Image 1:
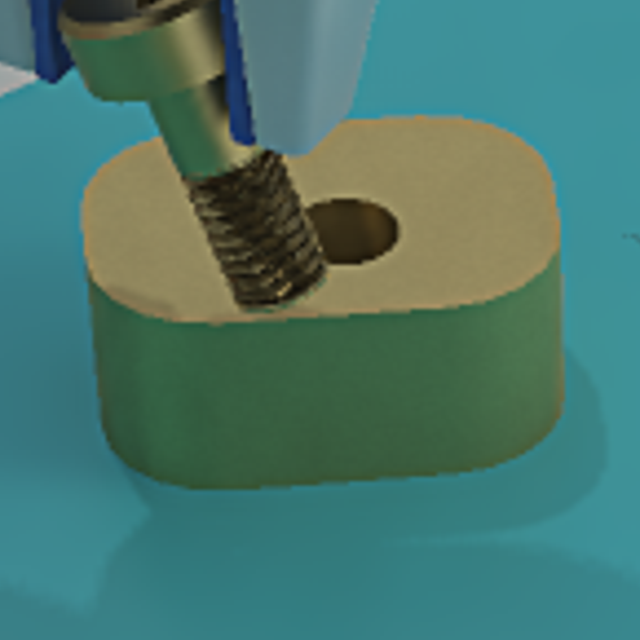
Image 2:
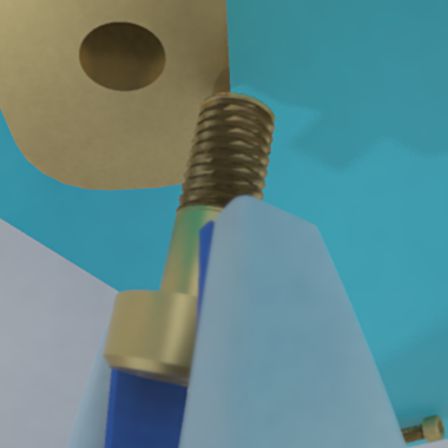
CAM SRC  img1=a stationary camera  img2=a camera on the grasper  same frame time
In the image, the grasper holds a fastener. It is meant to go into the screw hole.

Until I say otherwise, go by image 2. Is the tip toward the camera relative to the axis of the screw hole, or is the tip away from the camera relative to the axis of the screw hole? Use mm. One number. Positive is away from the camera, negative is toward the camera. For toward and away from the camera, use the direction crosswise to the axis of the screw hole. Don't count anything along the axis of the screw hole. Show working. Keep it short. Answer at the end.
Image 2: tip at (238, 112), screw hole at (122, 57)
Image 1: tip at (283, 288), screw hole at (343, 231)
Let g be the gap along the axis, d the offset away from image 2's camera, and s the offset to the right in image 2
s ≈ 15.1 mm
In image 2 it looks 3.9 mm out along the axis: 0.57 g + 0.81 d - 0.15 s = 3.9
In image 1 it looks -5.2 mm out along the axis: 0.8 g + 0.06 d - 0.59 s = -5.2
Solving: g = 4.3 mm, d = 4.6 mm
So: +4.6

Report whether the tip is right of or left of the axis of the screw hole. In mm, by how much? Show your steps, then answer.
Tip at (238, 112), screw hole at (122, 57)
Gap along the axis ≈ 4.4 mm
Pushed straight in, it lands at (236, 91)
Its miss has a component of 117.2 px right
Scale that way ≈ 7.78 px/mm
Offset = 117.2 / 7.78 = 15.1 mm
So: 15.1 mm right

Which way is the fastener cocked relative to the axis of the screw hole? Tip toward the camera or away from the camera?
toward
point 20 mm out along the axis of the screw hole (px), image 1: (333, 65)
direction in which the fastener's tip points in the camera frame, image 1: [0.28, 0.79, 0.54]
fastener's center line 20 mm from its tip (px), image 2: (209, 259)
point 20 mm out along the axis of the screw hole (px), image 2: (101, 167)
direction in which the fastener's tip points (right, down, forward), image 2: [0.20, -0.97, 0.15]
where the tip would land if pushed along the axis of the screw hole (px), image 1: (286, 324)
